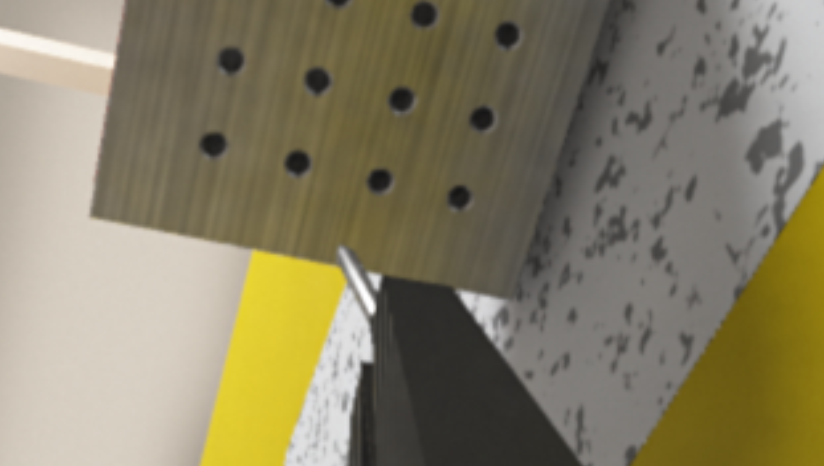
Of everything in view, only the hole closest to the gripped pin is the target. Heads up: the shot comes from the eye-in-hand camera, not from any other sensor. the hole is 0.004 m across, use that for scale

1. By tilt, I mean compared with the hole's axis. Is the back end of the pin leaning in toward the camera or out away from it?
away
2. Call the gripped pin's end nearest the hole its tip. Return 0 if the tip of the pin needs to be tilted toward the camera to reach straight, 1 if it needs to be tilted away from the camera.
1
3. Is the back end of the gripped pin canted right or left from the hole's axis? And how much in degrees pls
Right, 6 deg
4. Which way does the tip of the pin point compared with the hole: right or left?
Left
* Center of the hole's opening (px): x=298, y=164
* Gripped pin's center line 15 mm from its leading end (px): x=362, y=287
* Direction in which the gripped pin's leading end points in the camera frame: [-0.23, -0.45, 0.86]
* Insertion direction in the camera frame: [-0.12, -0.44, 0.89]
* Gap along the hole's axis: 40 mm
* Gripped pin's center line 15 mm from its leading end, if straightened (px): x=349, y=286
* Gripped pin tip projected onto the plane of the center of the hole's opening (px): x=319, y=161
